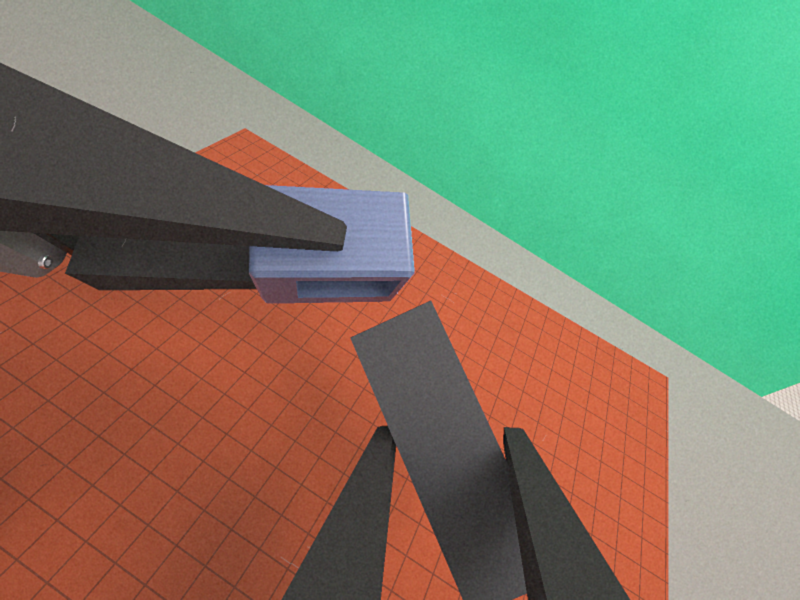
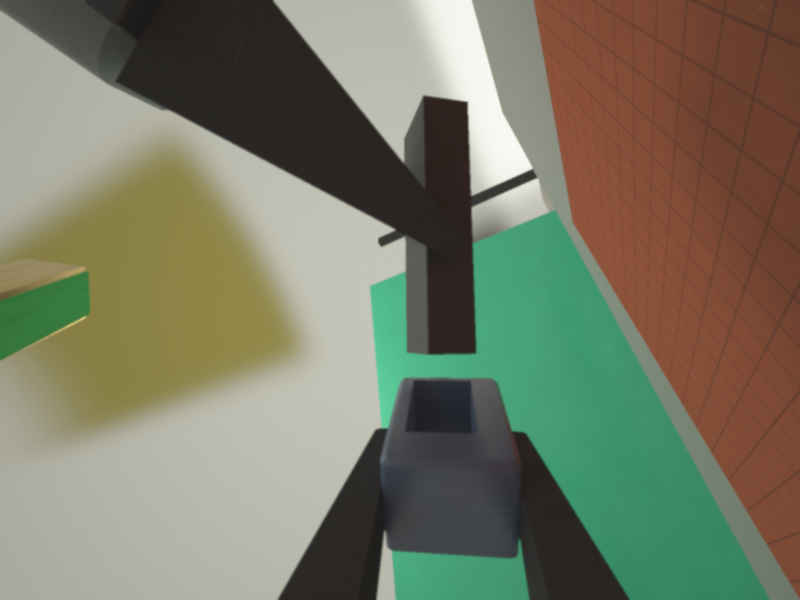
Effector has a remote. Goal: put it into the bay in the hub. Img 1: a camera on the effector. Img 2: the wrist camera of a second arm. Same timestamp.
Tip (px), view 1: (393, 320)
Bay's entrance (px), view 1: (347, 289)
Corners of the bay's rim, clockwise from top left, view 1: (295, 281), (401, 280), (388, 296), (298, 297)
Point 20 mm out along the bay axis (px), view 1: (349, 343)
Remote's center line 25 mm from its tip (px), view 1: (421, 382)
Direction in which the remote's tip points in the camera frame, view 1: [-0.41, -0.90, 0.14]
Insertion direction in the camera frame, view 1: [-0.07, -0.97, 0.23]
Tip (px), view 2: (438, 353)
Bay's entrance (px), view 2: (441, 403)
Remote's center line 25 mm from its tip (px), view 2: (437, 290)
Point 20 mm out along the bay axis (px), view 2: (440, 351)
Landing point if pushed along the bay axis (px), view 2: (439, 382)
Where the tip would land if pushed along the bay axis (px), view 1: (391, 288)
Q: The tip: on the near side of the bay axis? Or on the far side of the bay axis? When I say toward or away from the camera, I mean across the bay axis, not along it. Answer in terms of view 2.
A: Far side
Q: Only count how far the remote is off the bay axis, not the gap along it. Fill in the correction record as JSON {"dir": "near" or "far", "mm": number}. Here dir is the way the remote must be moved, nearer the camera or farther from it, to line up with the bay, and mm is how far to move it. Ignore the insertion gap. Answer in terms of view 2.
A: {"dir": "near", "mm": 16.5}
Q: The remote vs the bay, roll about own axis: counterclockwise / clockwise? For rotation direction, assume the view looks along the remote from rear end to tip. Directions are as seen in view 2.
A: Counterclockwise
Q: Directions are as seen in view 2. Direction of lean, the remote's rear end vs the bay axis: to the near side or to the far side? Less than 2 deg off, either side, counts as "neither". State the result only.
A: Far side
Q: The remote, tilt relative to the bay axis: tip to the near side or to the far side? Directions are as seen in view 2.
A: Near side
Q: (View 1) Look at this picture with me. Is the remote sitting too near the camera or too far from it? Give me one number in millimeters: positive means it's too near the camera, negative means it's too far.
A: -1.6 mm
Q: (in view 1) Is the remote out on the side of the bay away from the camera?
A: Yes
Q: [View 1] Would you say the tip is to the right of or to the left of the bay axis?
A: Right
